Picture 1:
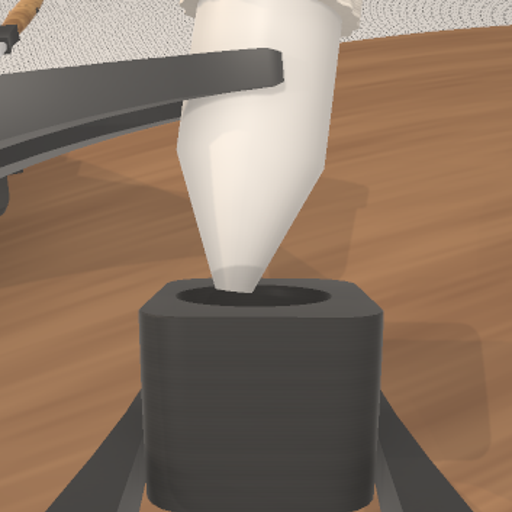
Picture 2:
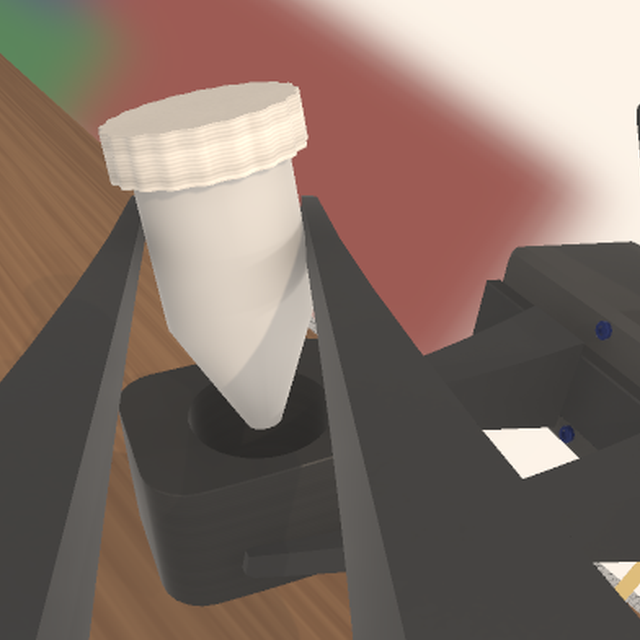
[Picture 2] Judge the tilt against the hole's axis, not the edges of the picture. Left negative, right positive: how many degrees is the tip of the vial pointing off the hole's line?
7°
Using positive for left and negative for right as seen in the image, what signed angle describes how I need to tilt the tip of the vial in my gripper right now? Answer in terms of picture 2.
7°
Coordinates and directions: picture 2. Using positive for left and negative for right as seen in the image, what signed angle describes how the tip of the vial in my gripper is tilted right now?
-7°
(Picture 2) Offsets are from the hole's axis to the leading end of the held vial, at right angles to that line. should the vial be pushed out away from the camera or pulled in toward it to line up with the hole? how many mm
pushed out away from the camera, 3.2 mm
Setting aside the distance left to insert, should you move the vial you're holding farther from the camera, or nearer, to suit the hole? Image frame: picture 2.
Farther
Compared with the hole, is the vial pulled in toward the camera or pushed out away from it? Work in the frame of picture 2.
Pulled in
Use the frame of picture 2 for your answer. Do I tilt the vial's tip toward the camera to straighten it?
No.
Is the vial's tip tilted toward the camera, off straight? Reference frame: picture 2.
Yes.
